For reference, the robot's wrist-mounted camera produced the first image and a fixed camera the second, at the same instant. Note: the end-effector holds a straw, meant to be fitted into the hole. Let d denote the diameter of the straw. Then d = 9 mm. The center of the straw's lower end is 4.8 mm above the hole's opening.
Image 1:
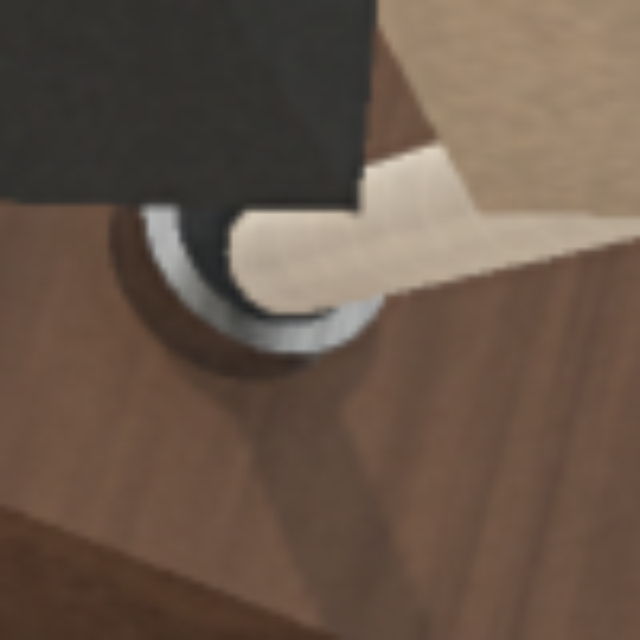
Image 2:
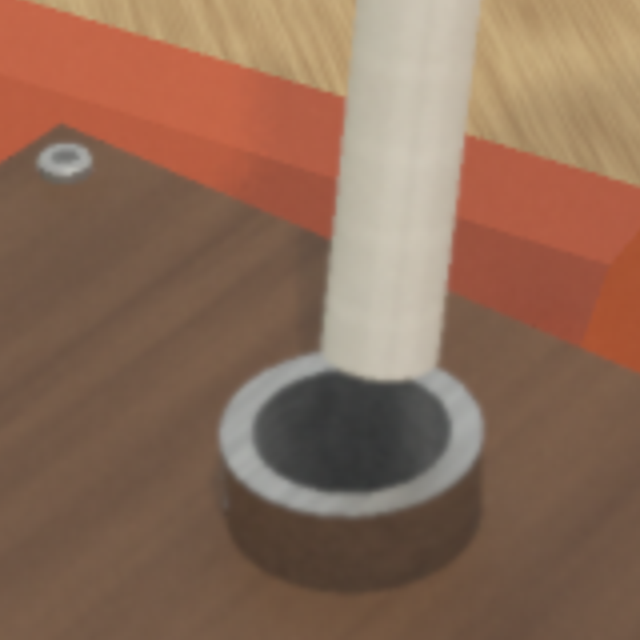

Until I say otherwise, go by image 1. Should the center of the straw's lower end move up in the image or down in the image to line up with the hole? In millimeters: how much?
up, 4 mm
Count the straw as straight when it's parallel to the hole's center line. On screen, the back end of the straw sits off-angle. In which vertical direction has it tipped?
Down
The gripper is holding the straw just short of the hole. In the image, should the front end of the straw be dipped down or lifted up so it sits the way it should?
down
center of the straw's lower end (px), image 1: (286, 257)
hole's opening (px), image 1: (272, 231)
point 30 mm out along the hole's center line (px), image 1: (435, 97)
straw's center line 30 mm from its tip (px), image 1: (437, 215)
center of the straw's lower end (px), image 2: (379, 353)
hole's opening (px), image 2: (352, 429)
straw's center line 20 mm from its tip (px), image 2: (406, 113)
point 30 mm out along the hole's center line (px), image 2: (341, 102)
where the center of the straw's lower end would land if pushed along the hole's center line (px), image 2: (380, 401)
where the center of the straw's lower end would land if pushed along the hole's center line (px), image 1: (262, 276)
